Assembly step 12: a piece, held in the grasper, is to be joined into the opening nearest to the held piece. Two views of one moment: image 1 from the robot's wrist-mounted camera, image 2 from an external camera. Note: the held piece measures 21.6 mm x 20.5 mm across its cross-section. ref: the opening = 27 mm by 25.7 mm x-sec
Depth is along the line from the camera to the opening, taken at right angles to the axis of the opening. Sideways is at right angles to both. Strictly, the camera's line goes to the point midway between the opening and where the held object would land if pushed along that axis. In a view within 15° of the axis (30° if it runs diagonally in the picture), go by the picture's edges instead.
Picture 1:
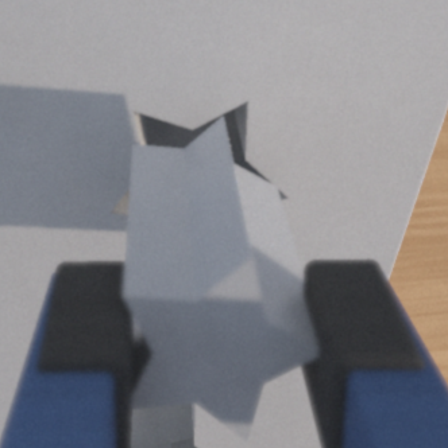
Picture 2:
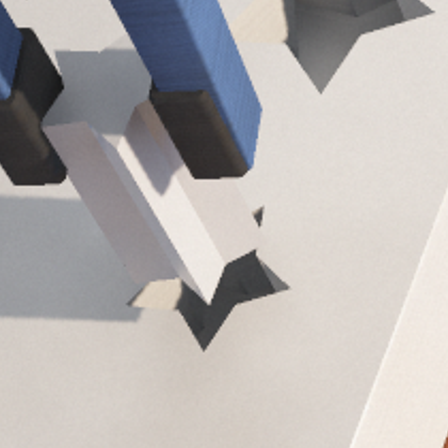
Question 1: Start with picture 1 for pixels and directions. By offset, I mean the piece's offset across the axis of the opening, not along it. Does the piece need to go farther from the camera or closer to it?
Farther from the camera, by 1 mm.

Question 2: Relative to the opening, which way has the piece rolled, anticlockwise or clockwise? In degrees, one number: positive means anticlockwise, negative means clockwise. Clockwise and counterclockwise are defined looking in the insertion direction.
13.2
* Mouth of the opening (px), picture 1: (196, 178)
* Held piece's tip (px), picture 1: (197, 187)
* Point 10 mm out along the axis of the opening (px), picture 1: (199, 205)
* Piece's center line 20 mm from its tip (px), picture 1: (204, 249)
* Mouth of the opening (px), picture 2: (209, 272)
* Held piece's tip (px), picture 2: (197, 244)
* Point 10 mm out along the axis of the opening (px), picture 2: (190, 240)
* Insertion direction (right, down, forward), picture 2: [0.24, 0.53, 0.81]
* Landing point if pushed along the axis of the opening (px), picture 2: (209, 265)
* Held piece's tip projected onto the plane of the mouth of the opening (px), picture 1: (195, 171)
